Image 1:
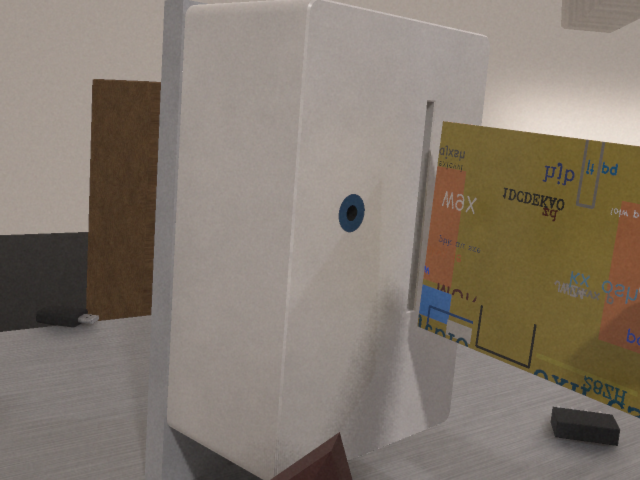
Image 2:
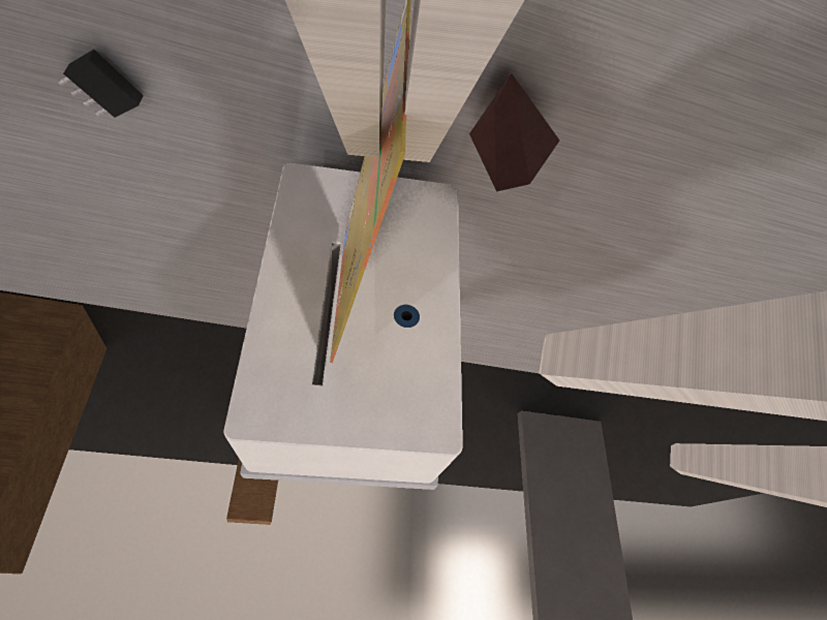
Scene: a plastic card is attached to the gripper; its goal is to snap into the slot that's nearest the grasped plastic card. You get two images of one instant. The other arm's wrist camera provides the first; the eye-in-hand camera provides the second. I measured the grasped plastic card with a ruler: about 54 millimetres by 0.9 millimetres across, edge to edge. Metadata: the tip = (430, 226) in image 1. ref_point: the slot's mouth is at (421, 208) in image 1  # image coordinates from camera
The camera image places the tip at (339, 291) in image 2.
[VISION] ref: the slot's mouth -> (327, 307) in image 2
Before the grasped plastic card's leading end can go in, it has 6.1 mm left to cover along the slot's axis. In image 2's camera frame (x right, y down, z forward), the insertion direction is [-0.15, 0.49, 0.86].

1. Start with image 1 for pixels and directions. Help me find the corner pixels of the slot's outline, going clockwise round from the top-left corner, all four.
(427, 101), (435, 102), (414, 310), (407, 311)
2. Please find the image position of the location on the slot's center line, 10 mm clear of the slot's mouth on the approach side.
(452, 214)
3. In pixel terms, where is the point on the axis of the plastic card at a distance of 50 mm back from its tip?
(603, 273)
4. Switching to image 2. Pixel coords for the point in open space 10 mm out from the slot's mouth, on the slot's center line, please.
(327, 292)
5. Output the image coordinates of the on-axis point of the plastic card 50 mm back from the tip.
(369, 187)
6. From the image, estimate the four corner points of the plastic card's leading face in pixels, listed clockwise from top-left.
(345, 233), (347, 233), (333, 359), (330, 358)
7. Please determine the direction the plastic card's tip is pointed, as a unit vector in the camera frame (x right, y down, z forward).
[-0.28, 0.50, 0.82]
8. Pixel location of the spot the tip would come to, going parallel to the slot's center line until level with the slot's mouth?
(339, 300)
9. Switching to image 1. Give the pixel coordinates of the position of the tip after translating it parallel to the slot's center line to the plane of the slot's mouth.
(411, 222)
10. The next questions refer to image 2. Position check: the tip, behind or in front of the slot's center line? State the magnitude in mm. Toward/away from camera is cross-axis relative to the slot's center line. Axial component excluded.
Behind, 3.2 mm
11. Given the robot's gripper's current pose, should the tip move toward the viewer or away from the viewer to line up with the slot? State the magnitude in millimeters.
Toward, 3.2 mm
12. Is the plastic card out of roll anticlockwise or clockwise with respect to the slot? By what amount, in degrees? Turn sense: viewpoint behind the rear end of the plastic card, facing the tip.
0 deg
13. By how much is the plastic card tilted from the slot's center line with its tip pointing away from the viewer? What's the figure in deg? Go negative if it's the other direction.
-1
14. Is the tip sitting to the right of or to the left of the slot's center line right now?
Right
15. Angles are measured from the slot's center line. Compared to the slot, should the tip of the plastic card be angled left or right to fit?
Right.
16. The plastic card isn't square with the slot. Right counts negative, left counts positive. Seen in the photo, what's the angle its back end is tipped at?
-7°
